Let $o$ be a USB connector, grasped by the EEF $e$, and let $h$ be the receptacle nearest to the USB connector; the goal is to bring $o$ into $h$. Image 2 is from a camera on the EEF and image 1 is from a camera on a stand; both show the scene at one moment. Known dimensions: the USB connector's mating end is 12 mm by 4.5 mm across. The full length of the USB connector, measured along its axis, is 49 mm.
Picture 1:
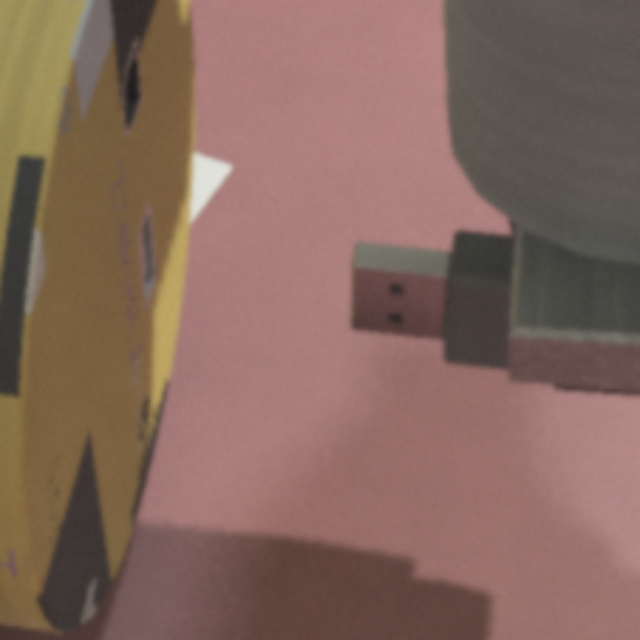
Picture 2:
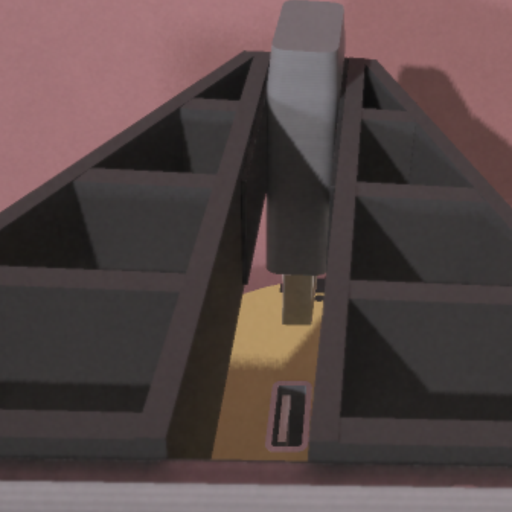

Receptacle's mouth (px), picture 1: (147, 256)
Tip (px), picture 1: (352, 285)
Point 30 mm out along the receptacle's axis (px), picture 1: (377, 282)
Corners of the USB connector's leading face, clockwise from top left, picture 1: (355, 239), (353, 305), (349, 330), (351, 265)
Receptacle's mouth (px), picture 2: (289, 414)
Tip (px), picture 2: (300, 298)
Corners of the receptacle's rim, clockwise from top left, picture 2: (278, 385), (306, 385), (301, 446), (271, 446)
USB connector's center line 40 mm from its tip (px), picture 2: (307, 80)
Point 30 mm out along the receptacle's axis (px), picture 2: (293, 282)
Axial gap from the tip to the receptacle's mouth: 26.9 mm
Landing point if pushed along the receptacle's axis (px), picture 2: (296, 415)
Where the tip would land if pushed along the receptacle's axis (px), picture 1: (145, 262)
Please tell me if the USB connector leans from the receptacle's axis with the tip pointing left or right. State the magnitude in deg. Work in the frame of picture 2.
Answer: 0°
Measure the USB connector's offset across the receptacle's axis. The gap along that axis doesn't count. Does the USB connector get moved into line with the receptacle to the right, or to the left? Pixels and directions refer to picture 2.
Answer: left
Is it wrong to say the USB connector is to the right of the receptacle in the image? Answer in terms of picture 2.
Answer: No
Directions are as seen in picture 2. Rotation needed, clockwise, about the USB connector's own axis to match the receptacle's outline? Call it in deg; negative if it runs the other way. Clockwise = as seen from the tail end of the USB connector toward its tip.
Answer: -2
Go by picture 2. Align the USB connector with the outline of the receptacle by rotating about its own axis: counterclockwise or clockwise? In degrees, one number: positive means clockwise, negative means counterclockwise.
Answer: -2
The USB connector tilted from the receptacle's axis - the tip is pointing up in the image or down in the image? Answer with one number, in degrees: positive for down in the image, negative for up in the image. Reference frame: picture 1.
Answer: 0
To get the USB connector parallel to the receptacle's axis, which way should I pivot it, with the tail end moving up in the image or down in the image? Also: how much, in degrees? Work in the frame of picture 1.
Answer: 0°
